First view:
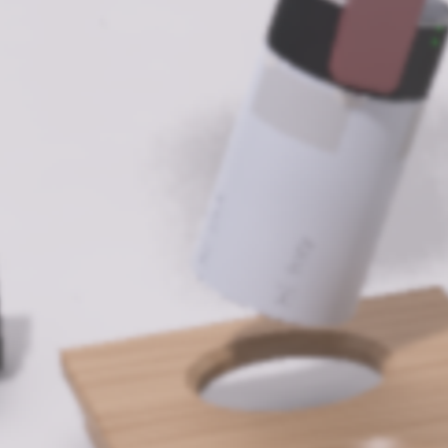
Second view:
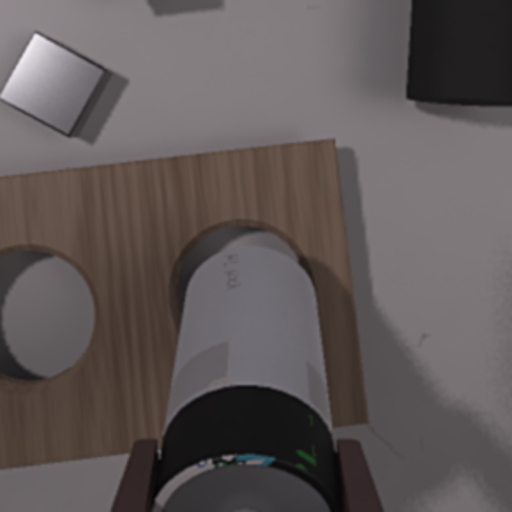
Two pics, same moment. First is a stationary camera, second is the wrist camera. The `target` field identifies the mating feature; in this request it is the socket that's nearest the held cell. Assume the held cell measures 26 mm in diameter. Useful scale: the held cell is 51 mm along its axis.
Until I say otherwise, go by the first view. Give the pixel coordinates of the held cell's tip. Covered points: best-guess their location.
[272, 289]

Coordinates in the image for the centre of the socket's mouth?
[289, 369]

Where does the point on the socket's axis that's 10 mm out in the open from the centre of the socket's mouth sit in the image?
[283, 308]

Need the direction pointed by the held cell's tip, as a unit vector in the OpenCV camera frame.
[-0.34, 0.88, 0.34]

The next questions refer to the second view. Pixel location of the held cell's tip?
[250, 301]

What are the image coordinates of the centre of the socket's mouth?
[241, 293]

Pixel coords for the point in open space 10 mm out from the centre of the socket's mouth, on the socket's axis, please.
[242, 304]

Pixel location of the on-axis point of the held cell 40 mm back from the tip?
[247, 469]

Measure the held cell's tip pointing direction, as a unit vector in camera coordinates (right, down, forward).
[0.02, -0.32, 0.95]

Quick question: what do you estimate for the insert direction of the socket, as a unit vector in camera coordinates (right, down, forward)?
[-0.02, 0.07, 1.00]

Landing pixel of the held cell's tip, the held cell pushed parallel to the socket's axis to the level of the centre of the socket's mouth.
[249, 287]

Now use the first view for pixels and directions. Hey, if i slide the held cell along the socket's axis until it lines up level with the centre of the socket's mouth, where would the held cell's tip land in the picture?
[280, 366]

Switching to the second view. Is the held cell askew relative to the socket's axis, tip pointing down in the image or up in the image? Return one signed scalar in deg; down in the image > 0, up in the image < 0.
-23

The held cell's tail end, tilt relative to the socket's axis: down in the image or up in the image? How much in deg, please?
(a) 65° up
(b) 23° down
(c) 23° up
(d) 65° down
b

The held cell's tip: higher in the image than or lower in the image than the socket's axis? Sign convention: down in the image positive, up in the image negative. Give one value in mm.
-1.2

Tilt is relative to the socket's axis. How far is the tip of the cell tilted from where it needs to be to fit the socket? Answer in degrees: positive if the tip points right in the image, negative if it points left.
+2°
